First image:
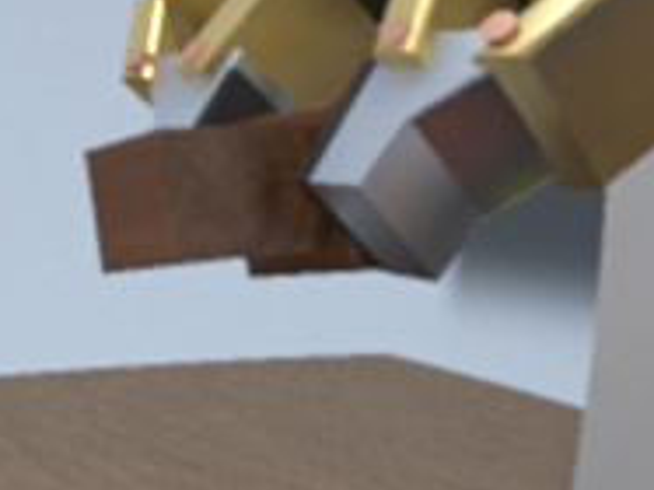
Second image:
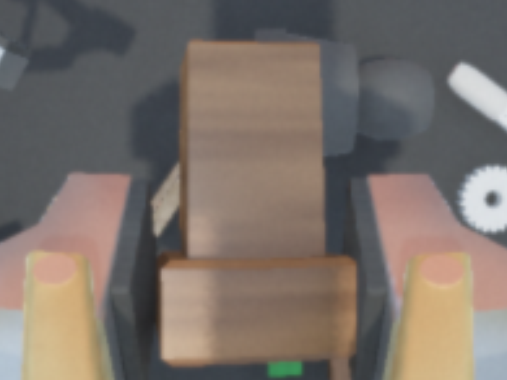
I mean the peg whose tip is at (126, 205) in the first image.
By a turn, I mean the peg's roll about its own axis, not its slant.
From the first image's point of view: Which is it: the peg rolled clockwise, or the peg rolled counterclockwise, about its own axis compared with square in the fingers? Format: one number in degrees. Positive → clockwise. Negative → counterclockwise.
-9

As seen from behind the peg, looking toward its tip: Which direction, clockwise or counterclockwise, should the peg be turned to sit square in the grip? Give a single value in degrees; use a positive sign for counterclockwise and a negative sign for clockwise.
9
